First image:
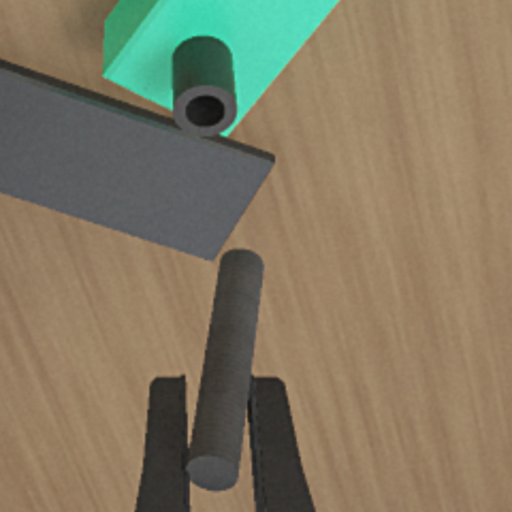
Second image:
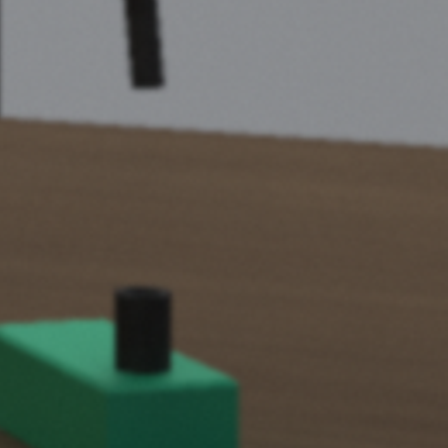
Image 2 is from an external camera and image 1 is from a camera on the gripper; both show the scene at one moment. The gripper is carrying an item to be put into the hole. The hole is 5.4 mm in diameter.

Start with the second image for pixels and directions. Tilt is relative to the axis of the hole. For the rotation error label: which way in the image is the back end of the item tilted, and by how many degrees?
Left, 5°
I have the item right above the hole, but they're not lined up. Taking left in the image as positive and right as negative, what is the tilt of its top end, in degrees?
5°
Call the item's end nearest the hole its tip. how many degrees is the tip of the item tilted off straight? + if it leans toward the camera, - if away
-8°
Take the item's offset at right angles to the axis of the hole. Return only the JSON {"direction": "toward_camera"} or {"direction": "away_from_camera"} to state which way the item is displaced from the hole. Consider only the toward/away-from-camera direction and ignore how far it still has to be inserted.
{"direction": "away_from_camera"}
